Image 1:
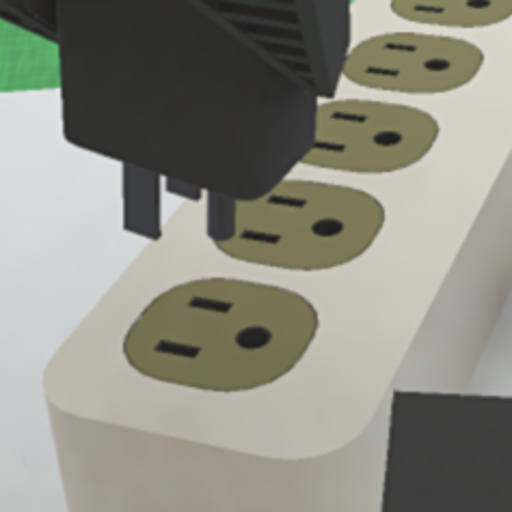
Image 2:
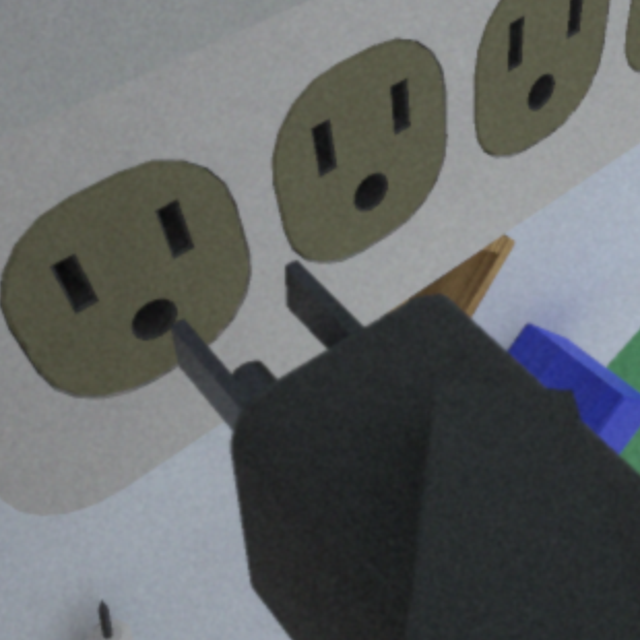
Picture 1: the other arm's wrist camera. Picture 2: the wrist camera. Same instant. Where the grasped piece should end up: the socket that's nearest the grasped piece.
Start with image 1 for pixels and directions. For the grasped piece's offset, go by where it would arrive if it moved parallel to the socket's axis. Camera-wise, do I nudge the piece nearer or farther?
nearer
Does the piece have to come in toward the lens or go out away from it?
in
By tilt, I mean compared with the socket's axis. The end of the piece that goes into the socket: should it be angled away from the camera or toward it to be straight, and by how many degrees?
Toward the camera, 3.6°
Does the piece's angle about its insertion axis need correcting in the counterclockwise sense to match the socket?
Yes.
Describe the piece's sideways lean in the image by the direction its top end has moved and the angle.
Right, 6.0°
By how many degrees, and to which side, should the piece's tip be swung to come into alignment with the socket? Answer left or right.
6.0 degrees, right
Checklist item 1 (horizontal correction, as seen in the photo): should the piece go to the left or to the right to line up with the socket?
Right
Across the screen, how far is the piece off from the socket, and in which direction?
3 mm to the left
